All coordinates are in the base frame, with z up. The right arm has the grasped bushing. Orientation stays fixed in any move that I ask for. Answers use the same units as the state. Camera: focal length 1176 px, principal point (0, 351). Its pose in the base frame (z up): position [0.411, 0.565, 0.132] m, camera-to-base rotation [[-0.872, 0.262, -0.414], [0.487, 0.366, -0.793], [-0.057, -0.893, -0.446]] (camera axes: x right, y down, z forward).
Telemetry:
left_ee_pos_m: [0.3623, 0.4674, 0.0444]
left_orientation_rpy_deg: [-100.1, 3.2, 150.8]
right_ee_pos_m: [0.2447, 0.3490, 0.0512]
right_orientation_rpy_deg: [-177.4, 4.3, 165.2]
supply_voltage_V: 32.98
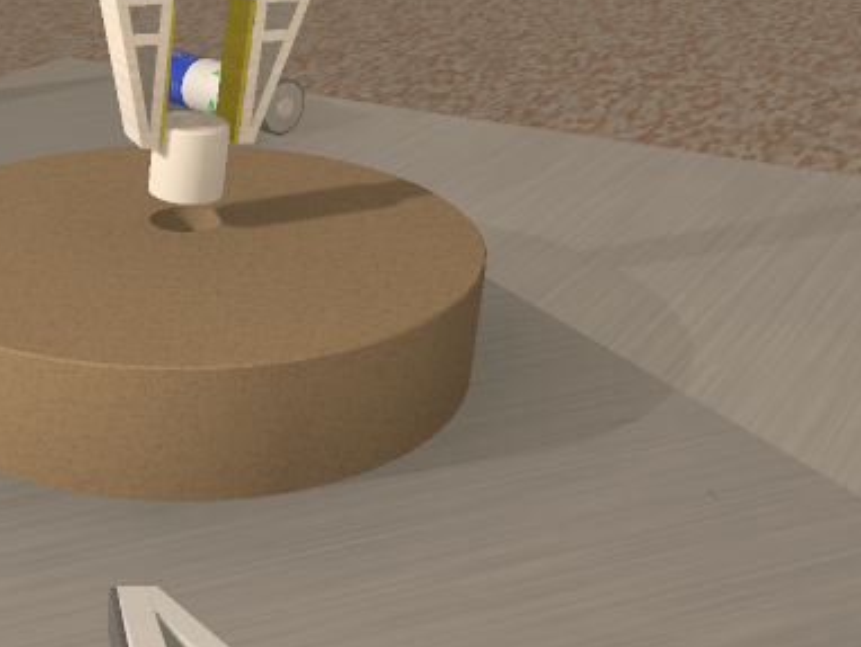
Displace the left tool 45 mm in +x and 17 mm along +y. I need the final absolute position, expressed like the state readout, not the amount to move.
[0.4073, 0.4844, 0.0444]
